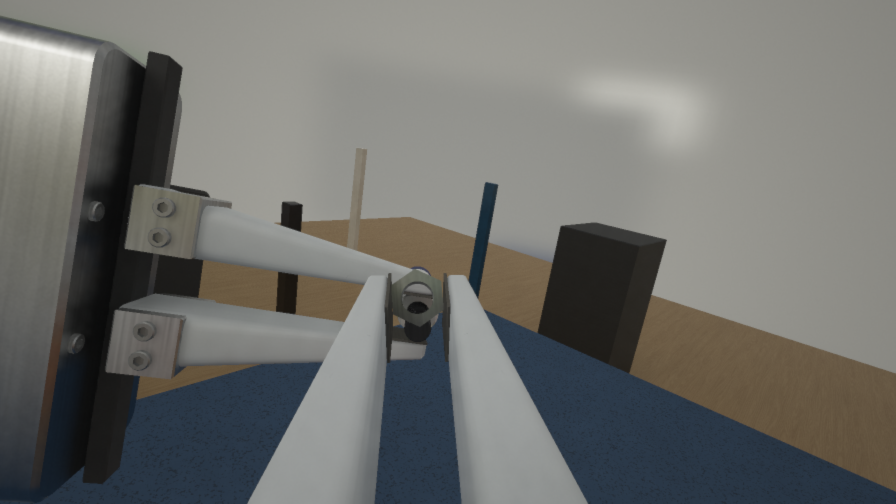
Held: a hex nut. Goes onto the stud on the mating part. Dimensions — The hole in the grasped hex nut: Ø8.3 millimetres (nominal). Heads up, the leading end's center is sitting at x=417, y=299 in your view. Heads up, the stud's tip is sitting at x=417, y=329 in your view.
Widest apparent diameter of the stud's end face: 27 px
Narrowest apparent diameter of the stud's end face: 26 px
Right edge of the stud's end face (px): x=431, y=329
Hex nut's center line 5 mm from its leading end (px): x=417, y=298
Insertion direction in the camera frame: [-0.06, -0.09, 0.99]
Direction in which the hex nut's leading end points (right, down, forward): [-0.05, 0.16, 0.99]
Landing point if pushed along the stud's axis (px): x=417, y=294
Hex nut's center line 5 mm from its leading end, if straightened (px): x=417, y=302

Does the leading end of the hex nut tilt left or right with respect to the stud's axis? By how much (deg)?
0°

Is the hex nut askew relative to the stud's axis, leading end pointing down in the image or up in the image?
Down

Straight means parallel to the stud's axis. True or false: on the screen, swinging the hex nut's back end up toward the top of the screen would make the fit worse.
True

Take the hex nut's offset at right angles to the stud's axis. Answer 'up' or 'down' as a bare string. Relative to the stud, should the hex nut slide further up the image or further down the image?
down

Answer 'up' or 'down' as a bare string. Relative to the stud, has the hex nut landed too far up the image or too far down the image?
up
